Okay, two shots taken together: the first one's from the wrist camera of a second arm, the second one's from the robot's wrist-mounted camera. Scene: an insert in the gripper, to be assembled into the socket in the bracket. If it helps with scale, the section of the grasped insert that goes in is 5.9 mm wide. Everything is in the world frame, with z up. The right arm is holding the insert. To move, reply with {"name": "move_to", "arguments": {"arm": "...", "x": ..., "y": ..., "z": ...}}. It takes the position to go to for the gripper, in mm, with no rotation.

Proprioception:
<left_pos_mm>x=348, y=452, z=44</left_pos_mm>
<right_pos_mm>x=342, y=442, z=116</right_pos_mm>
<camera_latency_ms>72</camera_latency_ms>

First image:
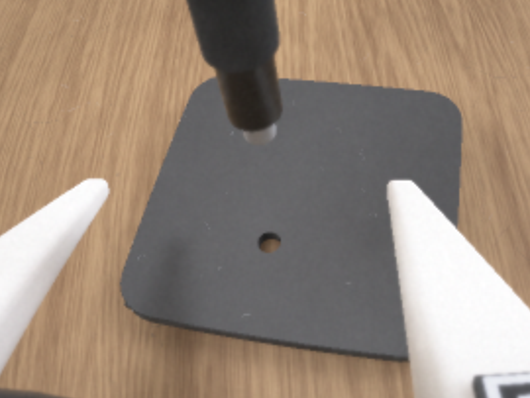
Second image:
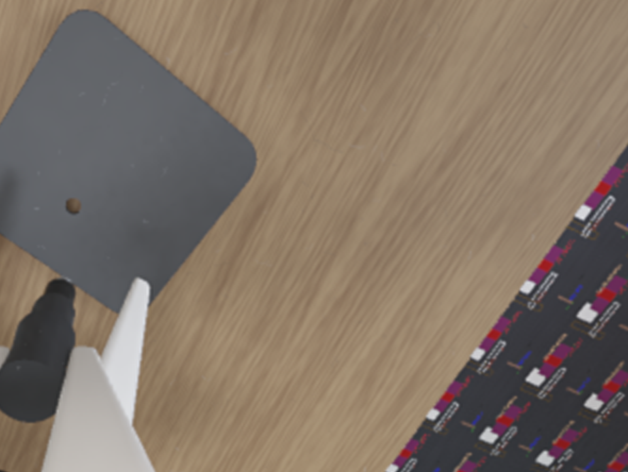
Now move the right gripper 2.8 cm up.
{"name": "move_to", "arguments": {"arm": "right", "x": 342, "y": 442, "z": 144}}
